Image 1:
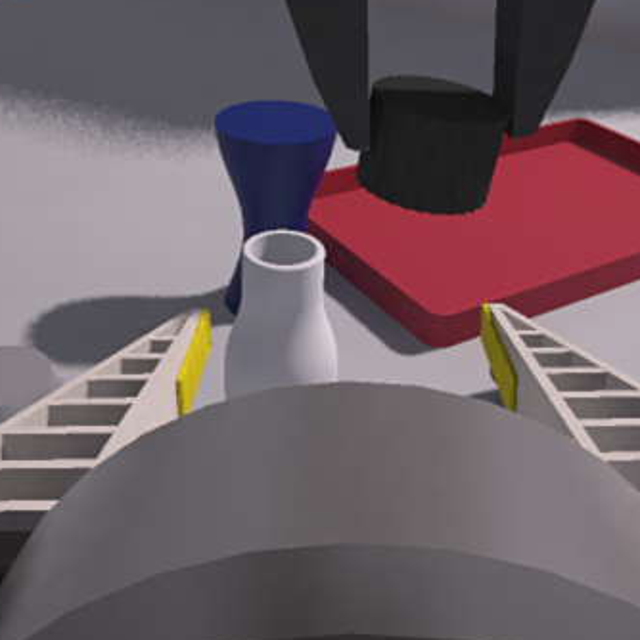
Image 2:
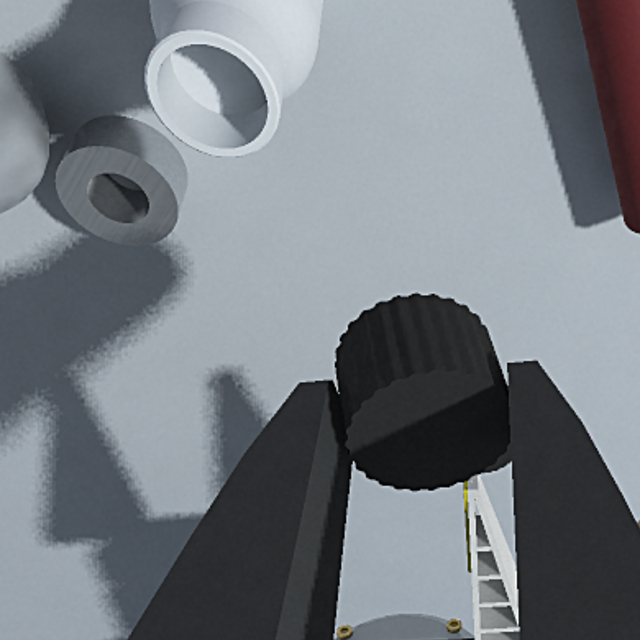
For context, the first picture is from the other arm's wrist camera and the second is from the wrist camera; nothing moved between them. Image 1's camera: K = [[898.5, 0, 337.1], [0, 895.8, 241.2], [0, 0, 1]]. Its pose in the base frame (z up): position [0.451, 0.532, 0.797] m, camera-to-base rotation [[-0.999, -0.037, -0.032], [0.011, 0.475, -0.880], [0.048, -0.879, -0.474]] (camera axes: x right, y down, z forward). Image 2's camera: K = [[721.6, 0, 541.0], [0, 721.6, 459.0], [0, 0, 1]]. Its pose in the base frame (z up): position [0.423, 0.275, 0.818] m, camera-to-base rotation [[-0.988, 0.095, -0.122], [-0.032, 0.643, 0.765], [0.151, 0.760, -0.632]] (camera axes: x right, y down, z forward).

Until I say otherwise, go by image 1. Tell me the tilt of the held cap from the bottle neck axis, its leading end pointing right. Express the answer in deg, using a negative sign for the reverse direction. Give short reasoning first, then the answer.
Leading end at (421, 185)
10 mm back along its center line: (431, 140)
If it were straight, that would be at (425, 140)
The difference has a component of 5.7 px right
At about 4.92 px/mm, that's 5.7 / 4.92 = 1.2 mm
Its back end leans asin(1.2 / 10) = 7° that way, so its leading end points left
So: -7
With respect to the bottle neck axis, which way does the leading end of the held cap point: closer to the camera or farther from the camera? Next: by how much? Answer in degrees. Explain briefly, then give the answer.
If it were straight, the held cap would be seen about 66° from end-on
It's seen about 68° from end-on
Its back end leans 68 - 66 = 2° farther from the camera, so its leading end points closer to the camera
So: closer, 2°
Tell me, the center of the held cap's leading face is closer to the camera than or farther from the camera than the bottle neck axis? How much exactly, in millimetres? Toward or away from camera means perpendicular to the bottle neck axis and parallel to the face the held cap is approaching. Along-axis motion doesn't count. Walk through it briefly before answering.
Image 1: leading end at (421, 185), bottle neck at (283, 248)
Image 2: leading end at (415, 358), bottle neck at (213, 99)
Let g be the gap along the axis, d the offset away from image 1's camera, and s the offset to the right in image 1
s ≈ 30.7 mm
In image 1 it looks 13.9 mm out along the axis: 0.88 g + 0.48 d - 0.04 s = 13.9
In image 2 it looks 25.4 mm out along the axis: 0.45 g - 0.78 d - 0.43 s = 25.4
Solving: g = 33.6 mm, d = -30.1 mm
So: closer, 30.1 mm
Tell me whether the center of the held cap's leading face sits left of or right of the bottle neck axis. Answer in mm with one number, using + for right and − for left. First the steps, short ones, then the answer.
Leading end at (421, 185), bottle neck at (283, 248)
Gap along the axis ≈ 33.7 mm
Pushed straight on, it lands at (407, 320)
Its miss has a component of 127.3 px right
Scale that way ≈ 4.15 px/mm
Offset = 127.3 / 4.15 = 30.7 mm
So: 30.7
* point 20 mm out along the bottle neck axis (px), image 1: (285, 177)
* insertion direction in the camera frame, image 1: [-0.05, 0.88, 0.47]
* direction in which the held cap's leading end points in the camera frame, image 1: [-0.16, 0.88, 0.45]
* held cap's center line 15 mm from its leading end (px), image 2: (429, 417)
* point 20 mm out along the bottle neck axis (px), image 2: (195, 157)
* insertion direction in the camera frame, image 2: [-0.15, -0.76, 0.63]
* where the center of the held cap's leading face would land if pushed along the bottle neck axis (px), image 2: (408, 249)
